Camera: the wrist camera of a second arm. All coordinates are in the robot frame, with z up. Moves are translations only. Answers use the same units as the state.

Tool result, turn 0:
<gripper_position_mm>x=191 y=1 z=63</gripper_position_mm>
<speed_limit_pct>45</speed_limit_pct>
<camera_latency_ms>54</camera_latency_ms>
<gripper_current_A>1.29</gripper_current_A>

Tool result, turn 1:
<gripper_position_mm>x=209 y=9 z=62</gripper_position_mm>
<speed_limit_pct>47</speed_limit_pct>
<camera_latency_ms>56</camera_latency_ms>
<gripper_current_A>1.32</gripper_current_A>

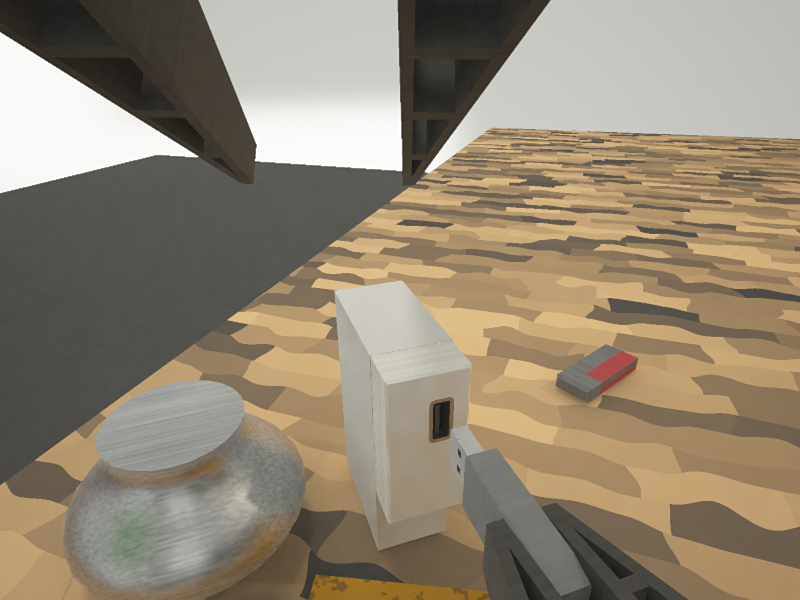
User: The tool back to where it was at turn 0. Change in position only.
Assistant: x=-18 y=-8 z=1
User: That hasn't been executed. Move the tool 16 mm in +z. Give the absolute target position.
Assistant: x=209 y=9 z=78
